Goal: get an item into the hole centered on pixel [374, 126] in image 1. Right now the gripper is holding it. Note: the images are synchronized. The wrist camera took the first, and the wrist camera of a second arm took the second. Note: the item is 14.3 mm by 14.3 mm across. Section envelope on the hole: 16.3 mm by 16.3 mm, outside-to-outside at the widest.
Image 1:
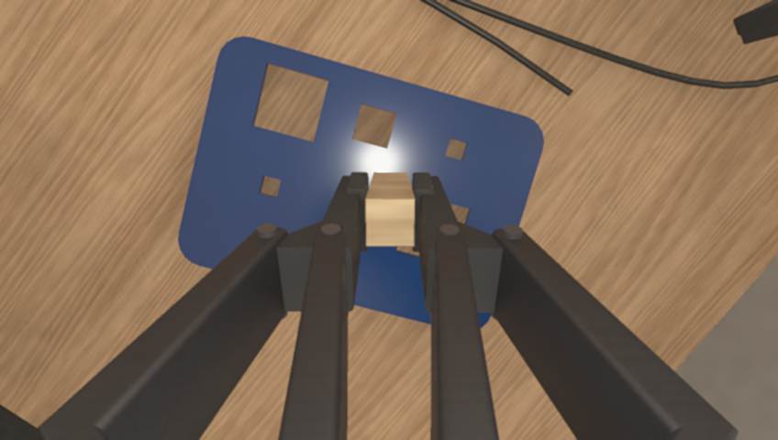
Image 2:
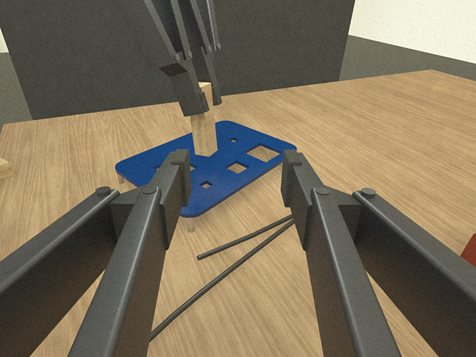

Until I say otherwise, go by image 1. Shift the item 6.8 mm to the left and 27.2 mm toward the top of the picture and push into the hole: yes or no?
No. Tilt the item's rear end 6° toward the top of the picture, pivoting on its tip. Roll it 15° clockwise, as seen from its rear end. Then make that move, and slide it straight in.
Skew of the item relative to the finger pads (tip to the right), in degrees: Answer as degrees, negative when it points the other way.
0
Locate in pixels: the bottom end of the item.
x=390, y=188
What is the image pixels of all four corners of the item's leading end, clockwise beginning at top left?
x=373, y=171, x=407, y=172, x=406, y=205, x=373, y=204
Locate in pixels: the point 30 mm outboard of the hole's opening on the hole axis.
x=373, y=119
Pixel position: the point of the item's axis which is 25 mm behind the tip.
x=390, y=200
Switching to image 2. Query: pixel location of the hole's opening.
x=237, y=166
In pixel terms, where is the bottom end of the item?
x=206, y=152
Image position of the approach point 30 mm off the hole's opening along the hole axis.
x=238, y=136
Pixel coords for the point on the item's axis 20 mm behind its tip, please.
x=204, y=131
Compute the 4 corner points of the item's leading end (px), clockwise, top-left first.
x=195, y=154, x=203, y=148, x=217, y=150, x=209, y=156
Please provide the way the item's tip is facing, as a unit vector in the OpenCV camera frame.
[0.06, 0.87, 0.49]
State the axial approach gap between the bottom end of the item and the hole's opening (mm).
10.4
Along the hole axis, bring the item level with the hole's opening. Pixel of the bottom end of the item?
x=206, y=162
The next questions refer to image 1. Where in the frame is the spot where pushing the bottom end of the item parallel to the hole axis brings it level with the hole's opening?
x=389, y=187
